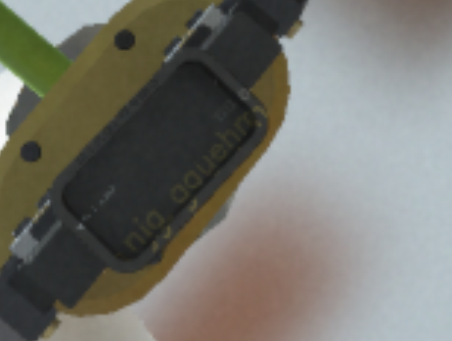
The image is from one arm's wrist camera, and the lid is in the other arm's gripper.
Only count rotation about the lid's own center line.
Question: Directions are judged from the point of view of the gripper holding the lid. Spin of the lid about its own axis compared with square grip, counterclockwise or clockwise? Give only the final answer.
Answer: counterclockwise
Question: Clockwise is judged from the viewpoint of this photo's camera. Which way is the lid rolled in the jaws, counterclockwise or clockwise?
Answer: clockwise
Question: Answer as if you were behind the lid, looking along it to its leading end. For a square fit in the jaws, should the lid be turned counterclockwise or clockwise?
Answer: clockwise
